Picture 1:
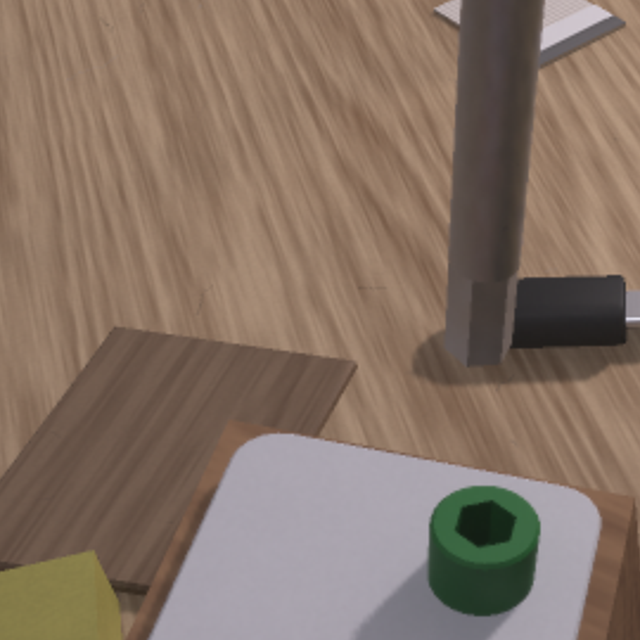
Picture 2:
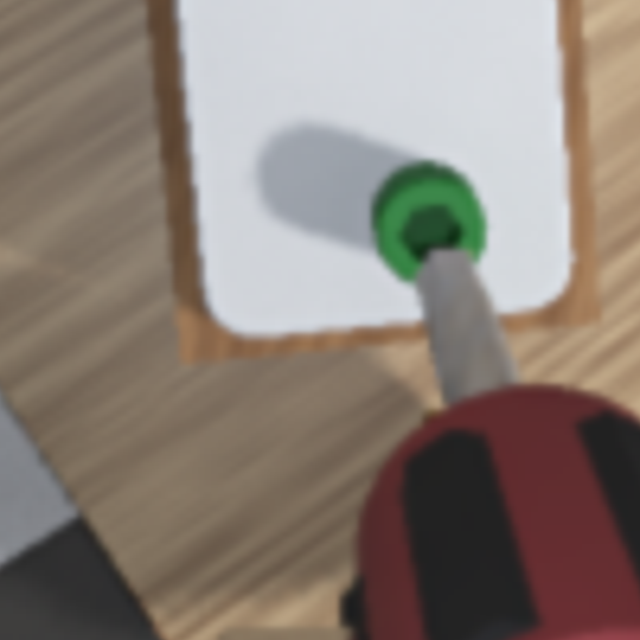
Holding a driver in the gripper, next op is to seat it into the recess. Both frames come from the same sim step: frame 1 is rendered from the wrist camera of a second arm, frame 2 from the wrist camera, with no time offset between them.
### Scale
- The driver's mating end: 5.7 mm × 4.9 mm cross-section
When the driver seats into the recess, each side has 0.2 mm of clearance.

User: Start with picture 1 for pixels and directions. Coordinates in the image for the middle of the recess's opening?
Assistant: (485, 523)
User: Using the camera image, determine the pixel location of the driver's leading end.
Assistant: (478, 348)
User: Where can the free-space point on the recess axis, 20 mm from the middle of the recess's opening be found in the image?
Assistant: (498, 377)
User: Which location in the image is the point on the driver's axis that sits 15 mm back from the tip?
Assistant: (488, 210)
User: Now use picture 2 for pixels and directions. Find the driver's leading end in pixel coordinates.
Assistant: (448, 278)
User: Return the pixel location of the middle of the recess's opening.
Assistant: (431, 234)
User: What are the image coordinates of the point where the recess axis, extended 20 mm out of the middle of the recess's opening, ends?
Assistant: (448, 290)
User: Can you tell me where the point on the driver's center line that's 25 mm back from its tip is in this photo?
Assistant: (474, 365)
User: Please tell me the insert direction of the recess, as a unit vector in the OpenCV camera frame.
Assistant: [-0.18, -0.20, 0.96]
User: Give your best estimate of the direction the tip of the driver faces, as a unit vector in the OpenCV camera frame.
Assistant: [-0.18, -0.20, 0.96]
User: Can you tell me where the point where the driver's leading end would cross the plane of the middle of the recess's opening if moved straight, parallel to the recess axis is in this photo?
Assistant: (429, 214)
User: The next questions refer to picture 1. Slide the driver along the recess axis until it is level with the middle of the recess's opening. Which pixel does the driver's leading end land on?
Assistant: (465, 521)
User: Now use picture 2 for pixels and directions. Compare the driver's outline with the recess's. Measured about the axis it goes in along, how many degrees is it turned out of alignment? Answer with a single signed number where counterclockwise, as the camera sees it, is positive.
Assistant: -7 degrees
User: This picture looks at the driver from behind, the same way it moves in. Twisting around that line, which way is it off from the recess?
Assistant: Clockwise.
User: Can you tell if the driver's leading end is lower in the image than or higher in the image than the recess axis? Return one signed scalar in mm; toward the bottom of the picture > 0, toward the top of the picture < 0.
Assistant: -1.9
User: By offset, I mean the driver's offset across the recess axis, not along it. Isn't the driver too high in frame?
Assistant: Yes
